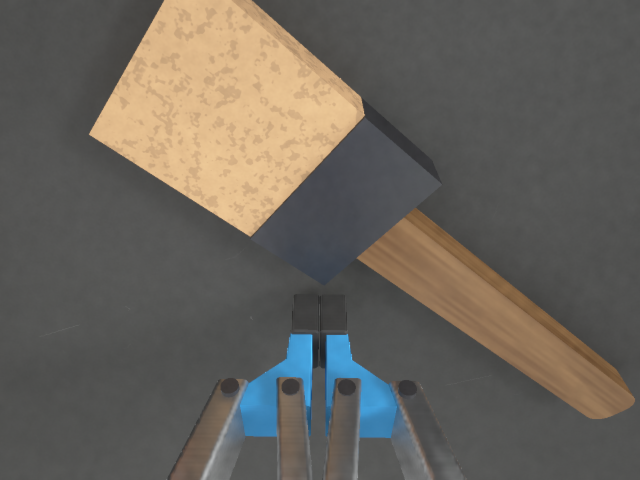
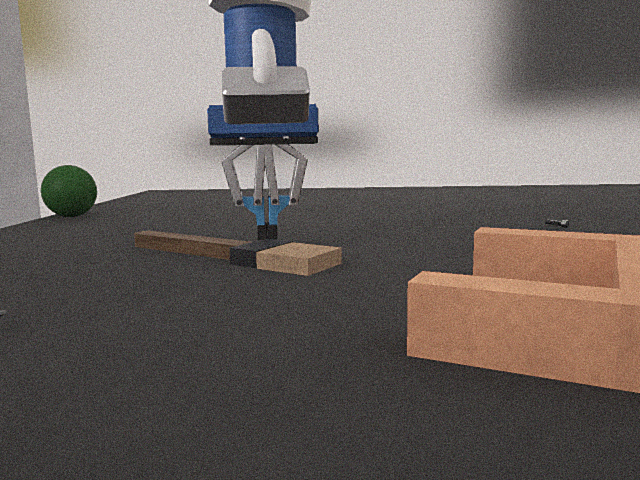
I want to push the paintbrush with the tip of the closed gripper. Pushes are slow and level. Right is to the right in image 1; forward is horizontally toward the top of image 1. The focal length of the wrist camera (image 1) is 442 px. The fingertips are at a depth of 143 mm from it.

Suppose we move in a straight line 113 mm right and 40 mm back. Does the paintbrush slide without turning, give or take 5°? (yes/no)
no
